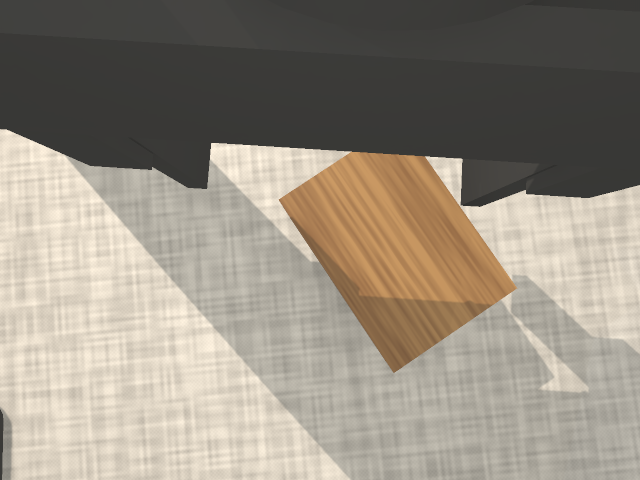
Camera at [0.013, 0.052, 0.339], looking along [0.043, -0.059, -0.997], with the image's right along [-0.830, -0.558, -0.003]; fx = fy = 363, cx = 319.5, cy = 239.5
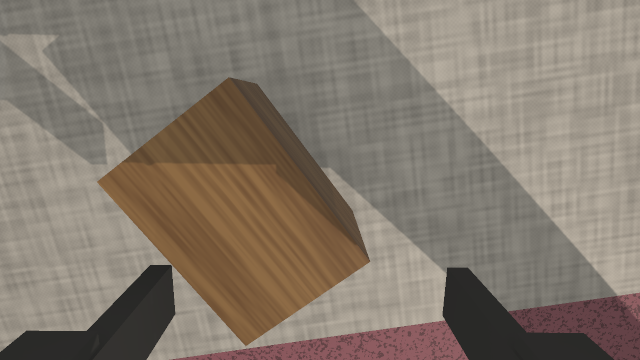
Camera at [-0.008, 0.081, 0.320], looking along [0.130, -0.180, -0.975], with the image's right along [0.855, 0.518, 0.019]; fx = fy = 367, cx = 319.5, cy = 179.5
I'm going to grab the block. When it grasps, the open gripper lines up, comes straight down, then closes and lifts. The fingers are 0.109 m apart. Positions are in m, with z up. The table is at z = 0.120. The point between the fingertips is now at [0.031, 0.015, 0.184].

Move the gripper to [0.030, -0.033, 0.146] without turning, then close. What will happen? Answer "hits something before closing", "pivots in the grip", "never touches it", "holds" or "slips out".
never touches it

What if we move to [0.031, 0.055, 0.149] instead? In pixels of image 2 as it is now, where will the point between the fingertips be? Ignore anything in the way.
[352, 187]

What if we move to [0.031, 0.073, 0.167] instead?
[380, 162]
